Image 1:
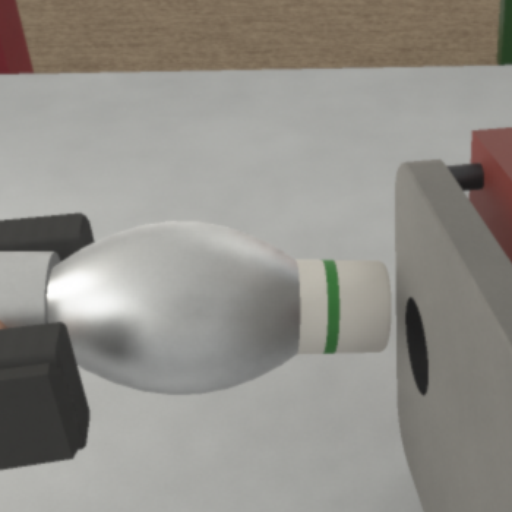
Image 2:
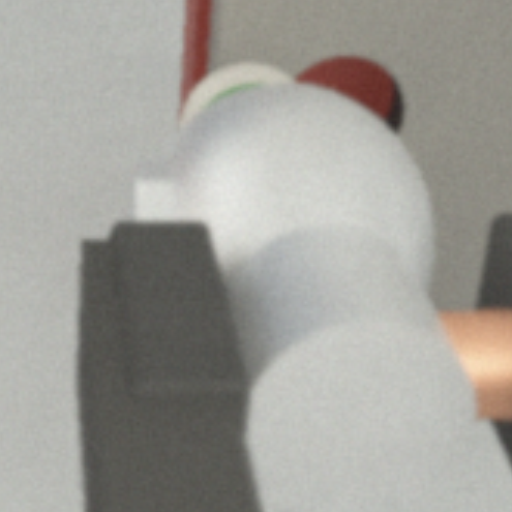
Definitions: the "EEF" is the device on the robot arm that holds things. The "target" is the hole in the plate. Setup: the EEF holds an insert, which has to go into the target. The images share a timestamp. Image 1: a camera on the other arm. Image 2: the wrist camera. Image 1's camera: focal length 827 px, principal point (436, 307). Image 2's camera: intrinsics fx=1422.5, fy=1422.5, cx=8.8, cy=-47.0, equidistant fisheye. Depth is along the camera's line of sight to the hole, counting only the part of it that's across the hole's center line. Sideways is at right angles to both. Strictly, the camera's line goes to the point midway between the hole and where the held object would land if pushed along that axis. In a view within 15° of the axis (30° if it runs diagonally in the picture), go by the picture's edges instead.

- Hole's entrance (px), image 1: (416, 346)
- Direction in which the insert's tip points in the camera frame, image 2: [0.03, -0.20, 0.98]
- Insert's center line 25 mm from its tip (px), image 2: (271, 191)

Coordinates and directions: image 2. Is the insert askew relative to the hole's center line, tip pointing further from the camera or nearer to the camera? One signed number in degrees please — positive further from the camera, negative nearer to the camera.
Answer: +7

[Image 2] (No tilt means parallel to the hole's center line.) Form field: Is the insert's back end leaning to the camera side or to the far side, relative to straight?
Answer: The back end leans 7° to the camera side.
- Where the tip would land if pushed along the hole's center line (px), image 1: (399, 304)
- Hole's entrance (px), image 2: (341, 116)
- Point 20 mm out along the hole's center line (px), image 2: (373, 181)
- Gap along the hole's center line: 4 mm
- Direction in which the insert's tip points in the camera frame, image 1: [0.97, -0.01, 0.26]
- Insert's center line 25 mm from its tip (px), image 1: (255, 307)
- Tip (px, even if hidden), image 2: (245, 125)

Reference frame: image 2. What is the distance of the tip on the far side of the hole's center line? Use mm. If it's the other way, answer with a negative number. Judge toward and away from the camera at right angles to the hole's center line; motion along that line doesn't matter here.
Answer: -6

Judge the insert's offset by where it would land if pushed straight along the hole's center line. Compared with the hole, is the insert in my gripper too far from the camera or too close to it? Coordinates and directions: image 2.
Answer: It's too close to the camera.
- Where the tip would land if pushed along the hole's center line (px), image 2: (241, 115)
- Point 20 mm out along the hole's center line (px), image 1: (310, 361)
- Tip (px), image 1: (382, 306)
